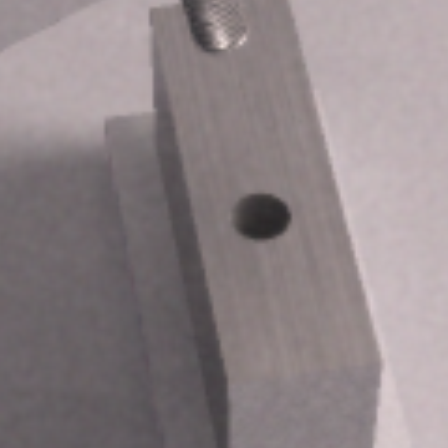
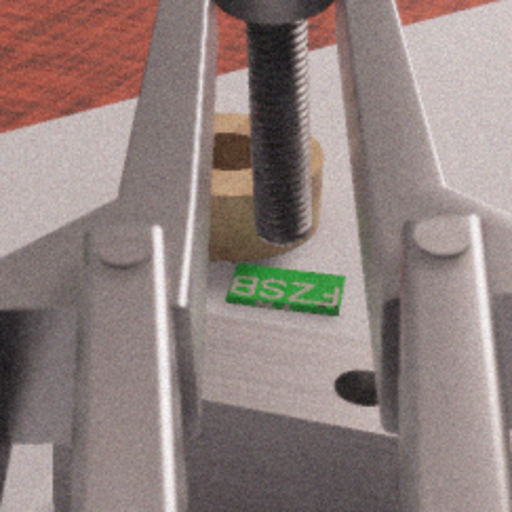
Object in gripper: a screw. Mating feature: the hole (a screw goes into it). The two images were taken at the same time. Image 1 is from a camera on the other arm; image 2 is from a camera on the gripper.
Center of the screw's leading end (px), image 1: [221, 34]
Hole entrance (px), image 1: [260, 216]
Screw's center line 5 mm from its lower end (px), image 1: [214, 8]
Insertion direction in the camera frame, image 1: [0.03, 0.52, 0.85]
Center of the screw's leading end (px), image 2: [283, 228]
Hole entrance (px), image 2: [364, 387]
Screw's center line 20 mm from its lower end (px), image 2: [279, 105]
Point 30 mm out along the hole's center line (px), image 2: [378, 197]
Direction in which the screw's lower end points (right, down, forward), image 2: [0.04, 0.88, 0.46]
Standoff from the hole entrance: 25.1 mm
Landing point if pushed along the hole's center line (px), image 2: [275, 386]
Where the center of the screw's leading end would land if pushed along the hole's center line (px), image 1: [222, 155]
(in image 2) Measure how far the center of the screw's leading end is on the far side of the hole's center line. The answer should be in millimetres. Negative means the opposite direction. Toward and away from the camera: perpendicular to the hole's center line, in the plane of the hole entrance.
-1.6
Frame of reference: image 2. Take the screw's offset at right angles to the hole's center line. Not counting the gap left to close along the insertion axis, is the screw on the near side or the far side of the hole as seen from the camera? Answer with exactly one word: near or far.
near
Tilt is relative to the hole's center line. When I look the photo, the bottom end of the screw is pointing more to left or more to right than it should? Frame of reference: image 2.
right
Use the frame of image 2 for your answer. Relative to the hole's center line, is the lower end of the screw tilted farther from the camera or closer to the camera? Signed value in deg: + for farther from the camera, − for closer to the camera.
11
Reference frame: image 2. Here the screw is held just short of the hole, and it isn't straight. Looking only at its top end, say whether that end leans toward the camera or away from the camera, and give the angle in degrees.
Toward the camera, 11°
